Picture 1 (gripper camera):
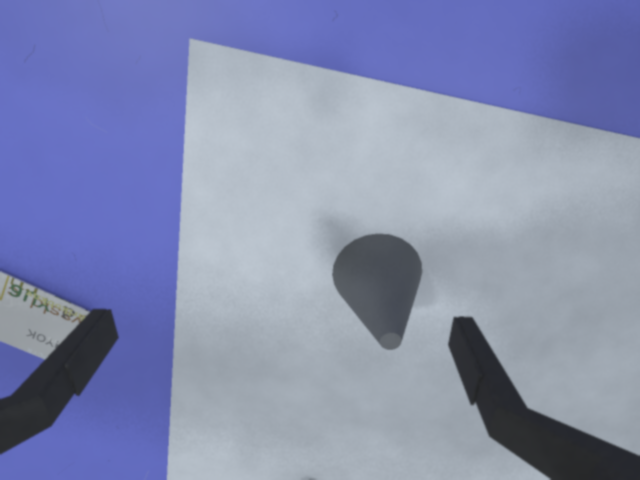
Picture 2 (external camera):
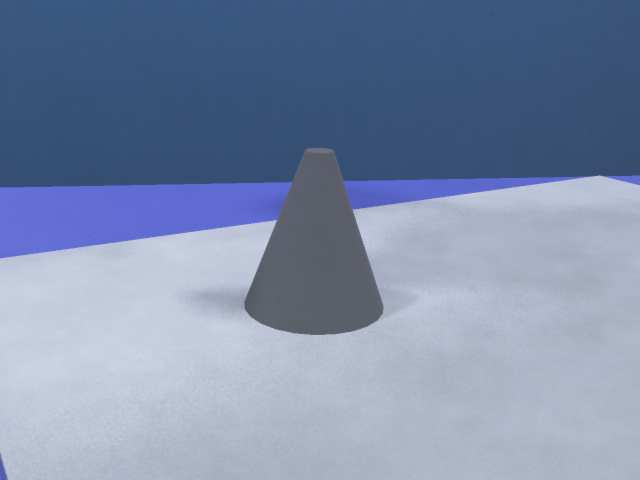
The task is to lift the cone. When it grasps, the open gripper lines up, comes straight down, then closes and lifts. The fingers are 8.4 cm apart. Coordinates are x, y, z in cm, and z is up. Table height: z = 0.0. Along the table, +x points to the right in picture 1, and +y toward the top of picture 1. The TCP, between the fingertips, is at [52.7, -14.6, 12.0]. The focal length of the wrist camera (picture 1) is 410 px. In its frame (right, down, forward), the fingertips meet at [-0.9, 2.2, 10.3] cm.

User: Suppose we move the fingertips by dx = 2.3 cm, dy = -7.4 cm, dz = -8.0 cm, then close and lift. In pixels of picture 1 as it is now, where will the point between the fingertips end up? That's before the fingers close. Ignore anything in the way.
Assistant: [349, 341]

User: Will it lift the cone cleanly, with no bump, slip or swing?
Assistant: No.

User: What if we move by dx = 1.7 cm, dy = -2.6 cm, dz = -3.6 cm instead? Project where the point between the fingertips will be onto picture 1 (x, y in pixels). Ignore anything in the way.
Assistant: [342, 319]

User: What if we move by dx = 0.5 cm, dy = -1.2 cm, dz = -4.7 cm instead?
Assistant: [310, 269]

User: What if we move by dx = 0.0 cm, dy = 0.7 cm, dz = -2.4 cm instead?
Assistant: [289, 255]

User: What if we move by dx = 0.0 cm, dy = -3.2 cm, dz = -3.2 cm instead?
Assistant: [294, 340]
